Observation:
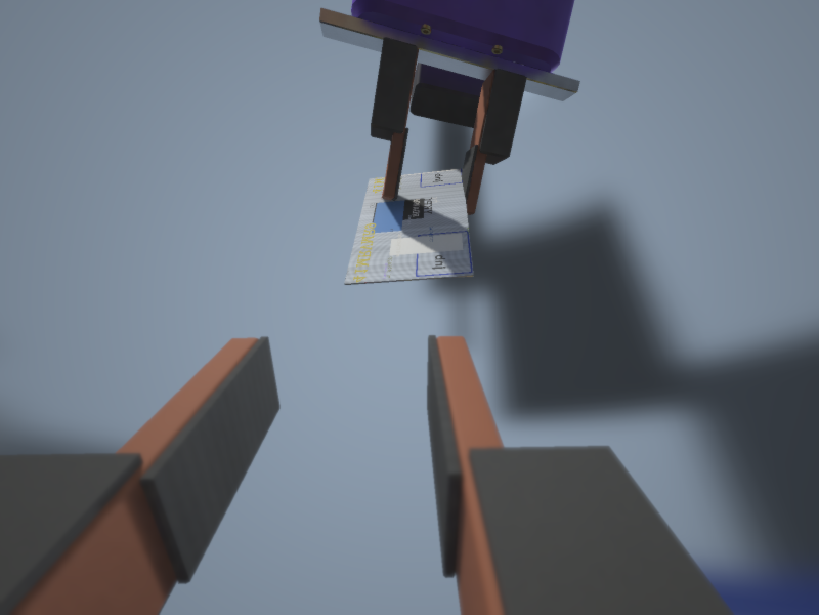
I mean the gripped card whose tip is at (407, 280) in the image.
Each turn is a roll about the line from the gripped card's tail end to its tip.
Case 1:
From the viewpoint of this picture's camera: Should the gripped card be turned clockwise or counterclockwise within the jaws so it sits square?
Clockwise
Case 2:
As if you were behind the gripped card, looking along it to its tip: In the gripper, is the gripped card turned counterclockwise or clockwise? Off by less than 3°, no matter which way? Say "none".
Clockwise
